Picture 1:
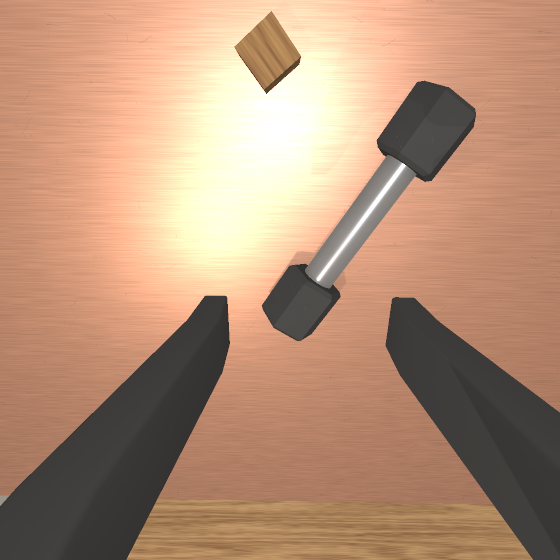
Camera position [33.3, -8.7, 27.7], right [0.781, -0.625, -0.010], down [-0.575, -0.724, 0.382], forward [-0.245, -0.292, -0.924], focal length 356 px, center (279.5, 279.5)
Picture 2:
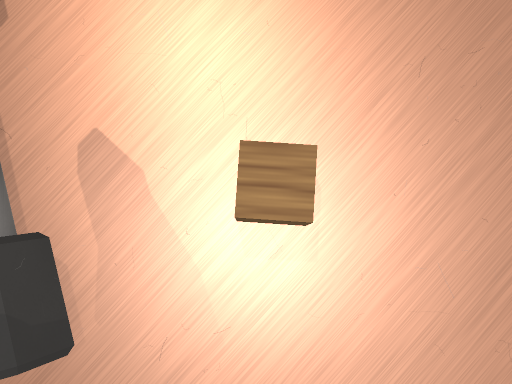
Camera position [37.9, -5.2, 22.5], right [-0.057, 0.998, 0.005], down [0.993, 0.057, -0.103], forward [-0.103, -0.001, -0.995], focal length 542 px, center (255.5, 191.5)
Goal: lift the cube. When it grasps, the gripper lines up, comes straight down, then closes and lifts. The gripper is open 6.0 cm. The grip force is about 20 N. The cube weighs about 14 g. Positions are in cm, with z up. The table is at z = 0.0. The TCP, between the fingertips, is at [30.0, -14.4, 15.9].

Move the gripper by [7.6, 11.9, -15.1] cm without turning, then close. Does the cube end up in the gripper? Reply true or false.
false

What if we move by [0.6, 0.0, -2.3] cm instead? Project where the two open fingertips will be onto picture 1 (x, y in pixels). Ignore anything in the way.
[247, 287] and [386, 288]

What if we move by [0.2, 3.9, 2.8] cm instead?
[125, 268] and [346, 270]
